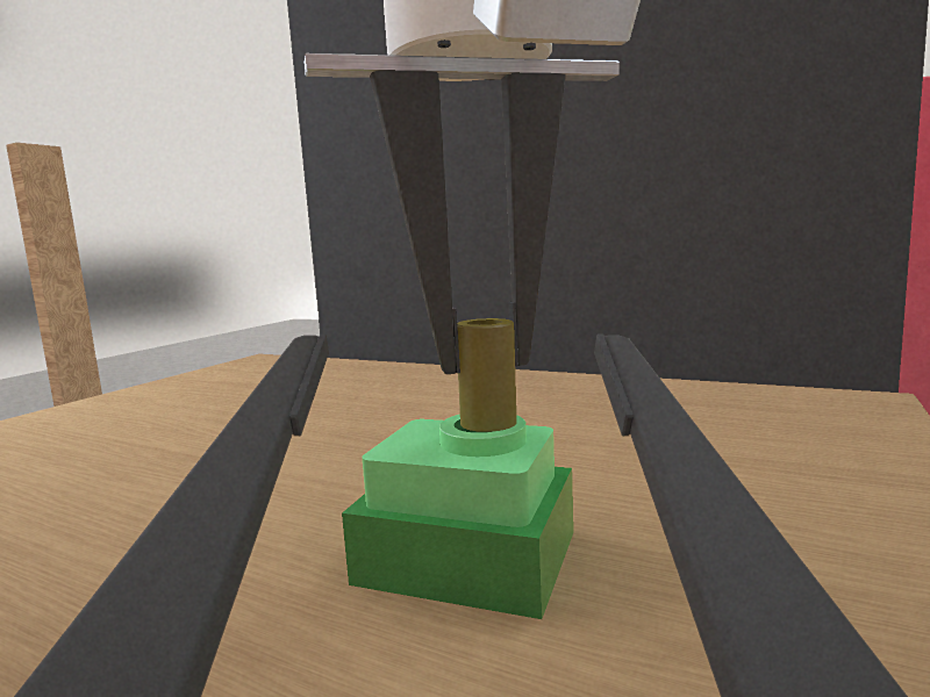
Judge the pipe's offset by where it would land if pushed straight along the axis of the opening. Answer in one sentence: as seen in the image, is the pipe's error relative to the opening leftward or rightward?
Its error is rightward.
